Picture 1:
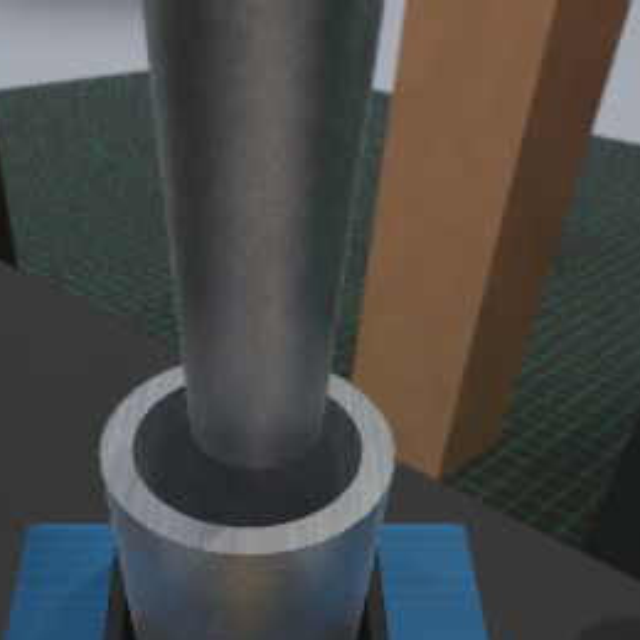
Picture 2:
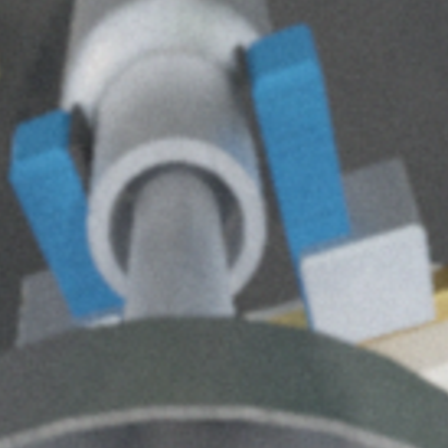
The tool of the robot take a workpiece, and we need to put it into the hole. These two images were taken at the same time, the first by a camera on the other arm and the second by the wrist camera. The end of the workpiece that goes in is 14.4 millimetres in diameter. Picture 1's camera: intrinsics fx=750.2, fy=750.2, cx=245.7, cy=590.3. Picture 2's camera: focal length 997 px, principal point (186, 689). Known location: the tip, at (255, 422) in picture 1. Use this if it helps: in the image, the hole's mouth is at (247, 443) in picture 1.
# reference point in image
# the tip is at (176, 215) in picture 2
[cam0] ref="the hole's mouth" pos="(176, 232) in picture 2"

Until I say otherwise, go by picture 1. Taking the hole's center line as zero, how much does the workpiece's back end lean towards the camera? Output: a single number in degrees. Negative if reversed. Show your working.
If it were straight, the workpiece would be seen about 50° from end-on
It's seen about 50° from end-on
Its back end leans 50 - 50 = 0°
Answer: 0
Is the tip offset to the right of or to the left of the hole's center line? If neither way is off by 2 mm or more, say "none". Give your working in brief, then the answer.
Tip at (255, 422), hole at (247, 443)
Gap along the axis ≈ 0.2 mm
Pushed straight in, it lands at (255, 424)
Its miss has a component of 8.3 px to the right
Scale that way ≈ 11.56 px/mm
Offset = 8.3 / 11.56 = 0.7 mm
Answer: none
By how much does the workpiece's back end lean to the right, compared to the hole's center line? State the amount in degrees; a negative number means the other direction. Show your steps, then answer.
Tip at (255, 422)
20 mm back along its center line: (260, 184)
If it were straight, that would be at (260, 184)
The difference has a component of 0.3 px to the left
At about 15.1 px/mm, that's 0.3 / 15.1 = 0.0 mm
Its back end leans asin(0.0 / 20) = 0° that way
Answer: 0
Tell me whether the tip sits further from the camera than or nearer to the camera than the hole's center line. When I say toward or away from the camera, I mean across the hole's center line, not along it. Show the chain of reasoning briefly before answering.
Picture 1: tip at (255, 422), hole at (247, 443)
Picture 2: tip at (176, 215), hole at (176, 232)
Let g be the gap along the axis, d the offset away from picture 1's camera, and s the offset to the right in picture 1
s ≈ 0.7 mm
In picture 1 it looks 1.7 mm out along the axis: 0.75 g + 0.66 d = 1.7
In picture 2 it looks -2.3 mm out along the axis: 0.43 g - 0.87 d - 0.24 s = -2.3
Solving: g = 0.1 mm, d = 2.5 mm
Answer: further
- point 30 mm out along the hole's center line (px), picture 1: (250, 15)
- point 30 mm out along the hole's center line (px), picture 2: (180, 349)
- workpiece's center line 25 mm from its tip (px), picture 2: (178, 308)
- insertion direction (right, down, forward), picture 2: [-0.02, -0.77, 0.64]
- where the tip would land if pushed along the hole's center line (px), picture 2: (176, 214)
